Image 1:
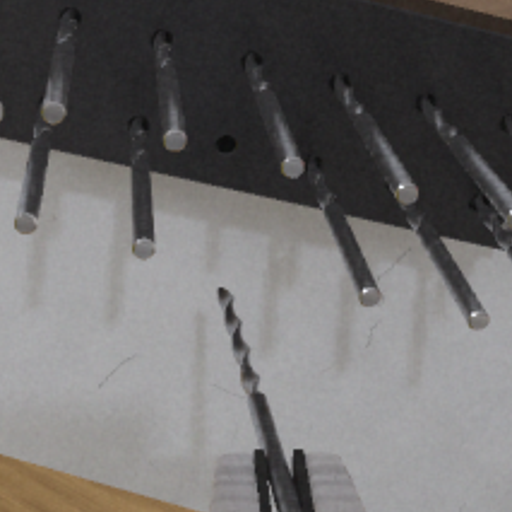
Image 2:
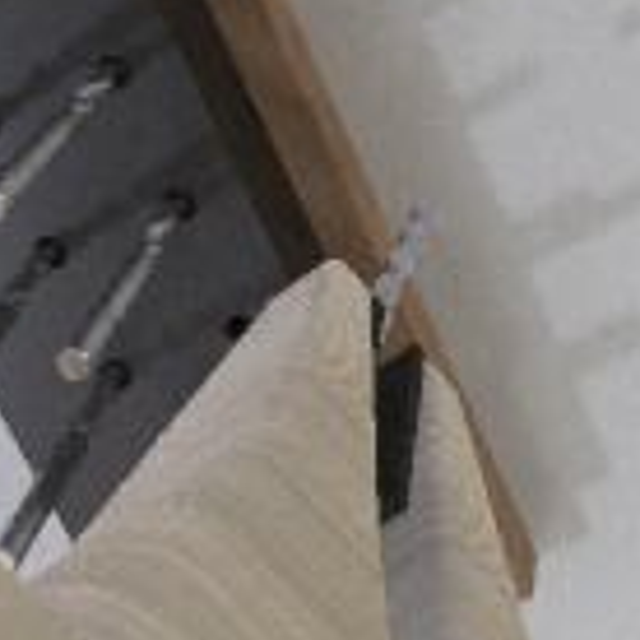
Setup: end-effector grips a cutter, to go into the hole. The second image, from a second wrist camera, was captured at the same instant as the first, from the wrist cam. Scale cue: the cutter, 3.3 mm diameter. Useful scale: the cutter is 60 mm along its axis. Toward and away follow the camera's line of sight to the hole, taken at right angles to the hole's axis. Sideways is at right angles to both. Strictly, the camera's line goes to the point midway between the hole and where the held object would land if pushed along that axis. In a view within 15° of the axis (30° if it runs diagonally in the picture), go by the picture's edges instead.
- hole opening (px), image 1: [226, 145]
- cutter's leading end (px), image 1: [224, 292]
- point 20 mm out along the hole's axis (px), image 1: [238, 194]
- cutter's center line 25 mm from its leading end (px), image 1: [247, 370]
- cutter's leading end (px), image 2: [430, 207]
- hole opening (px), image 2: [240, 331]
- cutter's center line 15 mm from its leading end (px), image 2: [408, 252]
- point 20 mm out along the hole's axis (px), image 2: [205, 403]
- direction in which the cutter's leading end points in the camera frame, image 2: [0.11, -0.40, 0.91]
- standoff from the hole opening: 2.8 mm
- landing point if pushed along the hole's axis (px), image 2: [433, 199]
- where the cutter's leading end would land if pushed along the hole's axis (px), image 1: [223, 284]
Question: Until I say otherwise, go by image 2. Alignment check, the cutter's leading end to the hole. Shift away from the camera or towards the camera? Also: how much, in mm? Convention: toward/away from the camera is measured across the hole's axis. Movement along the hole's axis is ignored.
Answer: 25.3 mm away
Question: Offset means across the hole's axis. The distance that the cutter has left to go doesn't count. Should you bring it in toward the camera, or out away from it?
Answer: Out away from it
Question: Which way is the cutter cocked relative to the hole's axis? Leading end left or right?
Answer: right
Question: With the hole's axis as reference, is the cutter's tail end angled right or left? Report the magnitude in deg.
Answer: 4 deg left
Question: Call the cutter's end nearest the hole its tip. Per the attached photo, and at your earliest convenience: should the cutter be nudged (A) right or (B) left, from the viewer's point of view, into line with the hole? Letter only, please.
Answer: B
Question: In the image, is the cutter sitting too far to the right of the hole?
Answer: Yes
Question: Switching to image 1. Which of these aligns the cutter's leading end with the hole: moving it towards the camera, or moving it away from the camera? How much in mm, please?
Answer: 28.9 mm towards
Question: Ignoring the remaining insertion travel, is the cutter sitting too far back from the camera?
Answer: Yes.
